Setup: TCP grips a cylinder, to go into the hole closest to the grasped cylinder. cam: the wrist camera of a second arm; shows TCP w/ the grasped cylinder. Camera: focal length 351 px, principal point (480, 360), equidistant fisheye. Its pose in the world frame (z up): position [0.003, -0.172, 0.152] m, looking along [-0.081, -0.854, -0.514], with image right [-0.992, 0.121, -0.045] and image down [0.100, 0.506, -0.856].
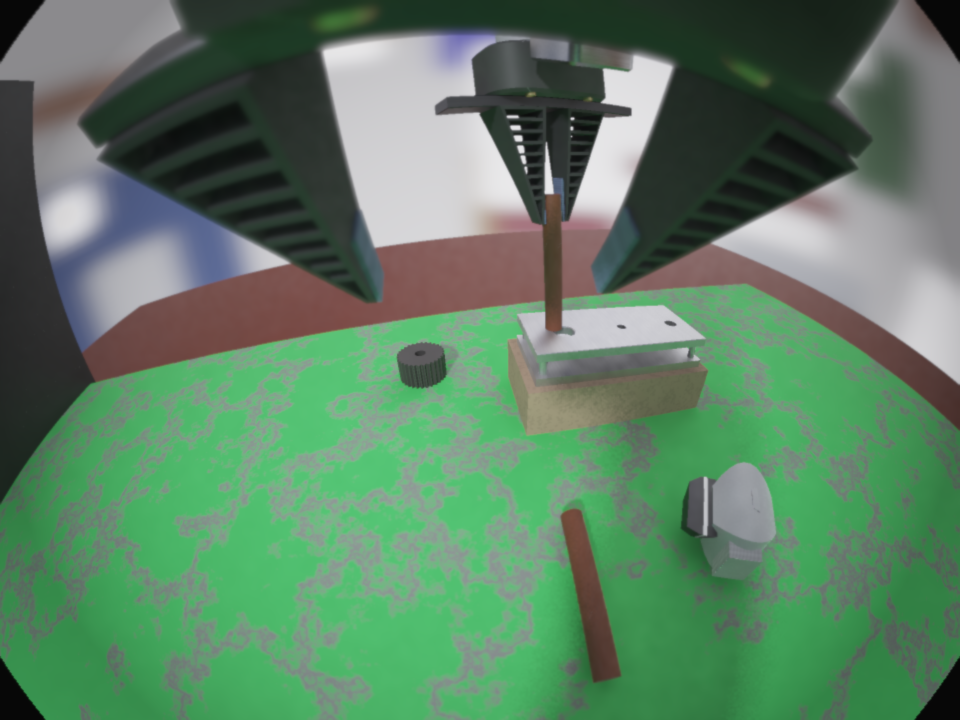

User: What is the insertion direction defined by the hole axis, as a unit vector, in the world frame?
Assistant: [0.00, 0.00, -1.00]

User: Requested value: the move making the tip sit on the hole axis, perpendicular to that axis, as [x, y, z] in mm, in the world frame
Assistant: [-5.9, 4.2, 0.0]

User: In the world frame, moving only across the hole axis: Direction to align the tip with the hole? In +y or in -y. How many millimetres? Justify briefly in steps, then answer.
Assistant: Move right ≈ 7.0 mm, along [-0.94, 0.34, 0.00]
Move away from the camera ≈ -1.9 mm, along [-0.34, -0.94, 0.00]
y: 7.0 × 0.34 + -1.9 × -0.94 = 4.2 mm
Final answer: 4.2 mm +y

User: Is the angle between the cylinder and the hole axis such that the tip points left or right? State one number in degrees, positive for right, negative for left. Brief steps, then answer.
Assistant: Tip at (553, 327)
50 mm back along its center line: (552, 250)
If it were straight, that would be at (556, 249)
The difference has a component of 4.1 px left
At about 1.73 px/mm, that's 4.1 / 1.73 = 2.4 mm
Its back end leans asin(2.4 / 50) = 3° that way, so its tip points right
Final answer: 3

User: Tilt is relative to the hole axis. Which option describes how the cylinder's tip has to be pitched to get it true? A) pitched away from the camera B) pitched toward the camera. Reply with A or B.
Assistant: B

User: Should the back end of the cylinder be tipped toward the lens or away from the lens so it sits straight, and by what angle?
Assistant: Away from the lens, 2°

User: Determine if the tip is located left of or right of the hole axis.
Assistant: Left

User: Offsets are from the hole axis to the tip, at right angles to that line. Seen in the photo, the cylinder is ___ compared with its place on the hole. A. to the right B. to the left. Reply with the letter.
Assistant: B

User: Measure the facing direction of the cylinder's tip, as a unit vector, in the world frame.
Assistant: [-0.06, -0.02, -1.00]

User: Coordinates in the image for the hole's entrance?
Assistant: (564, 331)

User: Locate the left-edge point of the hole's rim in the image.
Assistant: (553, 330)

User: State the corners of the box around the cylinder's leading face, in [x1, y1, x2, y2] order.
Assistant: [545, 323, 562, 331]

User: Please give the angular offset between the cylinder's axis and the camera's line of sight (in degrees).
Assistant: 63

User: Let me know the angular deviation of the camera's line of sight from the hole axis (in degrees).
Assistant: 64

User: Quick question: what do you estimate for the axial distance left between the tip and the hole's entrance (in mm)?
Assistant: 1.1

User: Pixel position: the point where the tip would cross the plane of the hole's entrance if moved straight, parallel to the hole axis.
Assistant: (553, 328)

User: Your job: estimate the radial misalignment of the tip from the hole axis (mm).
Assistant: 7.3
